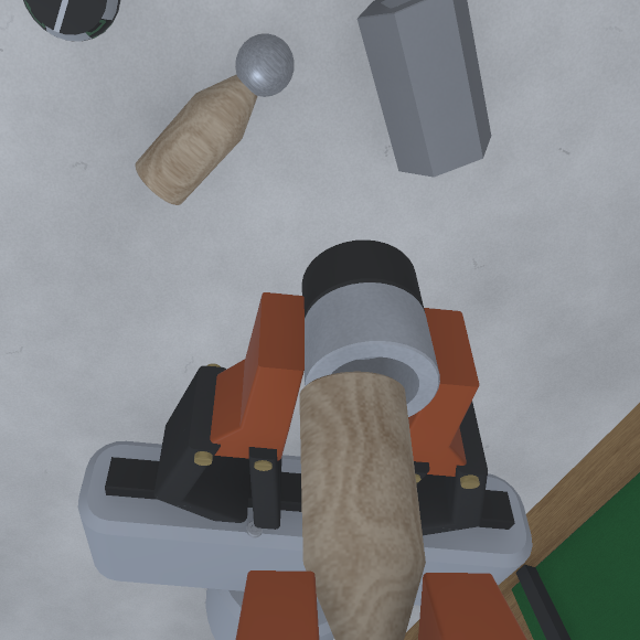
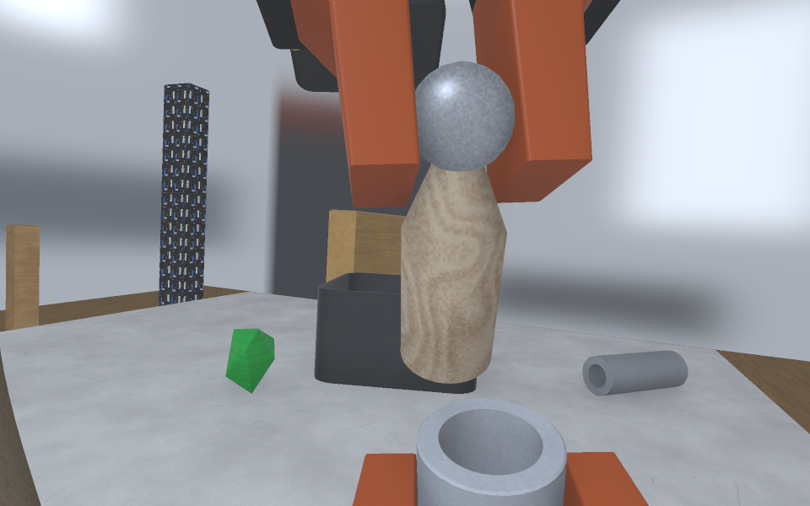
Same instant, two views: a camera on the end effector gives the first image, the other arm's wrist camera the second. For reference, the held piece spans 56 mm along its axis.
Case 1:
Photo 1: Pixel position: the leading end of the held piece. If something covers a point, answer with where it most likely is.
(351, 393)

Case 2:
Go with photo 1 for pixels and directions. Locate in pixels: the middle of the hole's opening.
(371, 387)

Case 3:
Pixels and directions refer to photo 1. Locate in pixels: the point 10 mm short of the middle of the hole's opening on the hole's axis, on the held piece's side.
(376, 428)

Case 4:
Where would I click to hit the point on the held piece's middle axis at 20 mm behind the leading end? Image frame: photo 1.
(359, 507)

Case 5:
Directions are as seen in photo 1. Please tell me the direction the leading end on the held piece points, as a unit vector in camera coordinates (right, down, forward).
[0.02, -0.85, 0.53]

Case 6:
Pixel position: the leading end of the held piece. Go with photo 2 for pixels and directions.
(445, 352)

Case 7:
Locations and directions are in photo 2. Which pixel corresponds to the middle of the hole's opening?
(489, 438)

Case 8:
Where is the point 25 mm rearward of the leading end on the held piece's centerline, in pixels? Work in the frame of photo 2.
(452, 245)

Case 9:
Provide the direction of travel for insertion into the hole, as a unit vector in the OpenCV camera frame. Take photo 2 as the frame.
[0.02, 0.97, 0.26]

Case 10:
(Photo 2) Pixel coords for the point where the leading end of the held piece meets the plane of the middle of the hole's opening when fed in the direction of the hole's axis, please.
(445, 402)

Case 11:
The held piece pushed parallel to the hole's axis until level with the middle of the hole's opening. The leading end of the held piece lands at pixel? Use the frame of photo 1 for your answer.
(346, 345)

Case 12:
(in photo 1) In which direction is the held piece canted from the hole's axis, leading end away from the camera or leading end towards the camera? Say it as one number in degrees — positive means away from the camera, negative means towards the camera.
-14

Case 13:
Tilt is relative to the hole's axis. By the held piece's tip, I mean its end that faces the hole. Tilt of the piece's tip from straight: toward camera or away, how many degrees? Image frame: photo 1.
Toward, 14°

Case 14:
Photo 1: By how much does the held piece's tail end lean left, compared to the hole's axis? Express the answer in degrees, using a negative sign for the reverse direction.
2

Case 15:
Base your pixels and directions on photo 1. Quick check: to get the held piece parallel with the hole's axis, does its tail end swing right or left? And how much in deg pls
2 degrees right

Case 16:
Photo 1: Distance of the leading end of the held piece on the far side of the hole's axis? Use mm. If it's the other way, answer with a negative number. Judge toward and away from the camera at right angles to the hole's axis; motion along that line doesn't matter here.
-13.7

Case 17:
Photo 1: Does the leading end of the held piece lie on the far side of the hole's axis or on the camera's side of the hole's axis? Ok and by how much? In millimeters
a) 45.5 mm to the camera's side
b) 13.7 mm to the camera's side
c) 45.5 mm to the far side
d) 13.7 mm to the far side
b
